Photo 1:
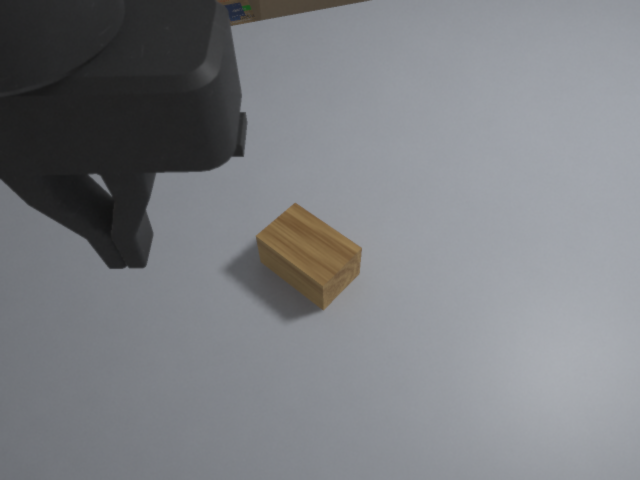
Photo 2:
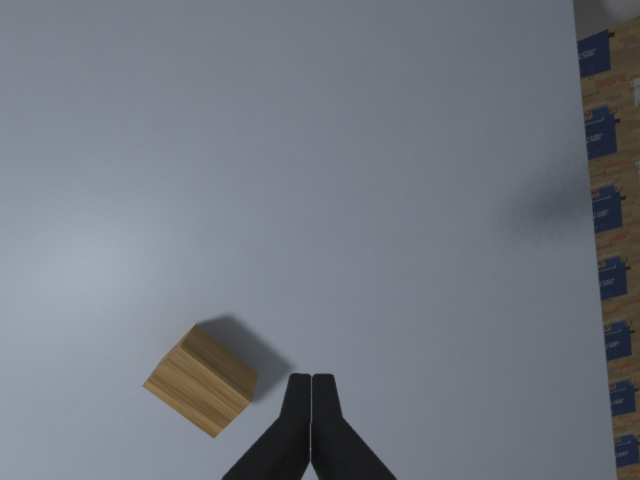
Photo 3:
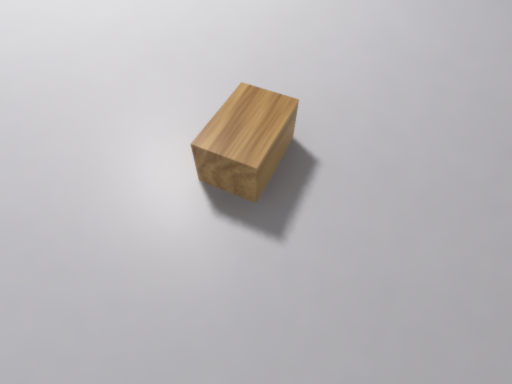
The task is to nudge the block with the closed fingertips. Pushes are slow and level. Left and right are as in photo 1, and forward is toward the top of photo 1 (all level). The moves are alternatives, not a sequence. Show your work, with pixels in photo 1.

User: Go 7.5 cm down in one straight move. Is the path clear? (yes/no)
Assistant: Path of the gripper's tip: (131, 249) to (170, 322)
Height above the table: 13.3 cm to 5.8 cm
Nothing is in the way.
Answer: yes

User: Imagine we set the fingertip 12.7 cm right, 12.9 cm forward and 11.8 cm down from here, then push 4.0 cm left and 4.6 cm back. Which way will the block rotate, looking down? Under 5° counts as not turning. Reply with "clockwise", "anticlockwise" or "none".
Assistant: Center of mass: (308, 255)
Path: (366, 203) to (316, 249)
The line of the push goes through the center of mass.
That leaves almost no lever to turn it.
Answer: none

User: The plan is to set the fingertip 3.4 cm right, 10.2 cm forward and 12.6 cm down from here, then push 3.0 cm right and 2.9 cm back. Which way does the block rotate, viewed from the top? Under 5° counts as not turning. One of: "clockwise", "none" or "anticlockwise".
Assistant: Center of mass: (308, 255)
Path: (251, 236) to (287, 266)
Looking along the push, its line passes 1.4 cm right of the center of mass.
Pushing on the right turns it counterclockwise.
Answer: anticlockwise

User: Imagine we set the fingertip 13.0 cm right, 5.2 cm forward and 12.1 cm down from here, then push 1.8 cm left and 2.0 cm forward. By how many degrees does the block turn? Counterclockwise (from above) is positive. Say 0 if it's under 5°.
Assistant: Center of mass: (308, 255)
Path: (376, 285) to (350, 262)
Looking along the push, its line passes 2.1 cm right of the center of mass.
Pushing on the right turns it counterclockwise.
Answer: 17

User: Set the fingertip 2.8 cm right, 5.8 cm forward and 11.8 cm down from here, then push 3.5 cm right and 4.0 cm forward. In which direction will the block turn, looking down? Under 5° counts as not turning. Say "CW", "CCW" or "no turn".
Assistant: Center of mass: (308, 255)
Path: (236, 278) to (286, 234)
Looking along the push, its line passes 2.8 cm left of the center of mass.
Pushing on the left turns it clockwise.
Answer: CW

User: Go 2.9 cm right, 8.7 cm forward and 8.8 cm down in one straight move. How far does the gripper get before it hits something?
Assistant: Path of the gripper's tip: (131, 249) to (235, 221)
Height above the table: 13.3 cm to 4.5 cm
Nothing is in the way.
Answer: All the way

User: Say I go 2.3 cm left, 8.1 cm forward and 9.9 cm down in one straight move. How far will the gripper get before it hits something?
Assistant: Path of the gripper's tip: (131, 249) to (167, 238)
Height above the table: 13.3 cm to 3.4 cm
Nothing is in the way.
Answer: All the way

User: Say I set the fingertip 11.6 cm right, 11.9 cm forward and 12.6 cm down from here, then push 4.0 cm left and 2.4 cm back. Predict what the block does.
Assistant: Center of mass: (308, 255)
Path: (353, 218) to (303, 243)
Looking along the push, its line passes 1.8 cm right of the center of mass.
Pushing on the right turns it counterclockwise.
Answer: It slides, and turns counterclockwise by about 35° (seen from above).
